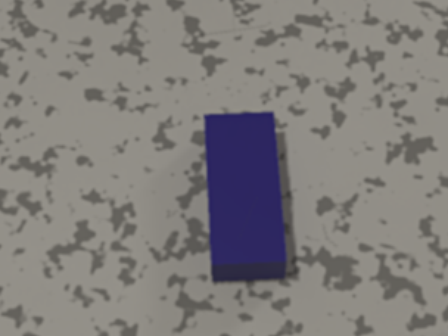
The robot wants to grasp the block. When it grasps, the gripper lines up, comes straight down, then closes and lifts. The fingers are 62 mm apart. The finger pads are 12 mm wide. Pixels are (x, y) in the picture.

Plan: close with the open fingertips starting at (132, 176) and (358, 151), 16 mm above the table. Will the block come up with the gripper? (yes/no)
no
